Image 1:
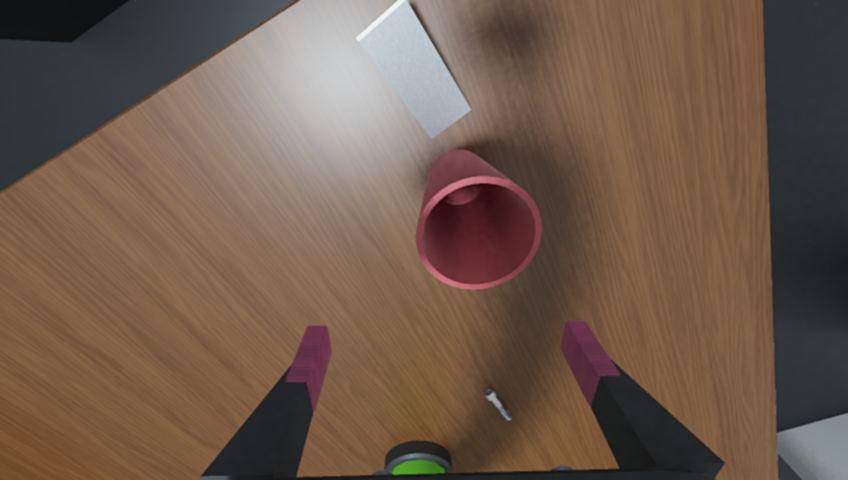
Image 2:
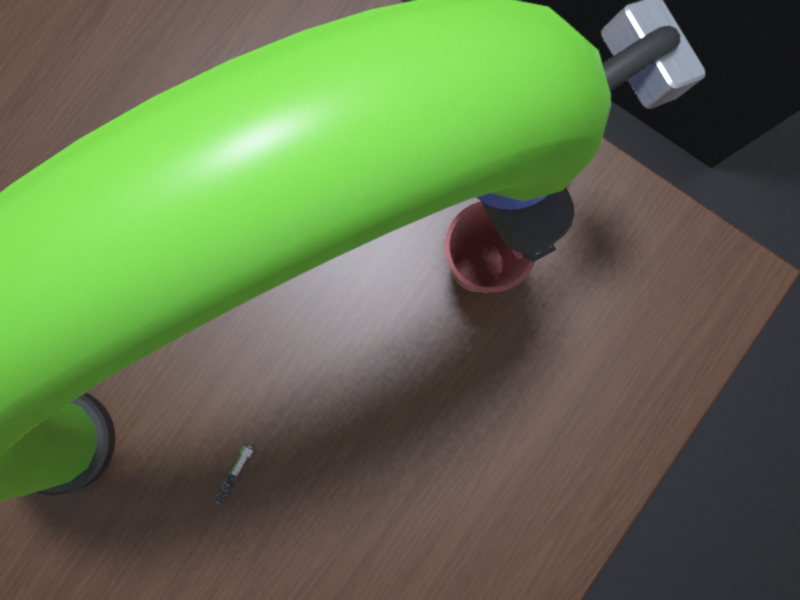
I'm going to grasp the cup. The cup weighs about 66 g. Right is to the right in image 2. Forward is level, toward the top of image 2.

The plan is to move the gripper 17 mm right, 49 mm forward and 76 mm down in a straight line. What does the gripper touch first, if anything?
Nothing
